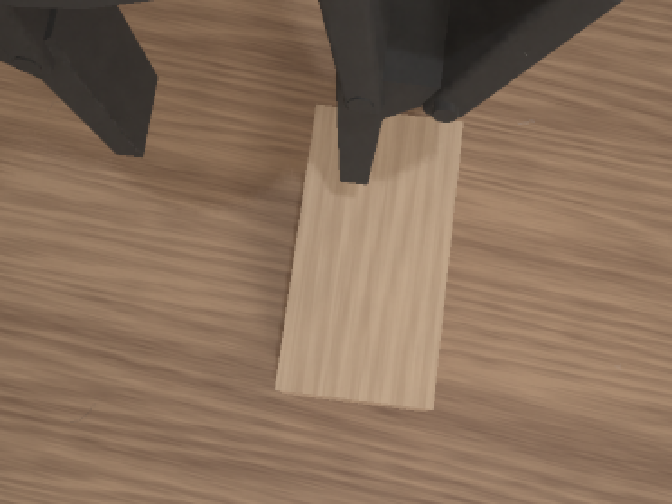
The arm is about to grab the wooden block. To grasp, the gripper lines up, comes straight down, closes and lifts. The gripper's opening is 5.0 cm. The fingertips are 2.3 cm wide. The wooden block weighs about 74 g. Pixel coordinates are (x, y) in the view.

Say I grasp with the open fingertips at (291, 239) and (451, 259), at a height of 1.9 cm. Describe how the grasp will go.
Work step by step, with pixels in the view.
Way in: clear.
The fingers overlap it by 1.4 cm from their tips.
Width at the pads: 4.3 cm
Once gripped, the pads press on it head-on.
Weight: about 74 g
Center of mass: (370, 265), 0.5 cm horizontally from the middle of where it's gripped
The pads can hold that.
Answer: It's held firmly, and lifts cleanly.
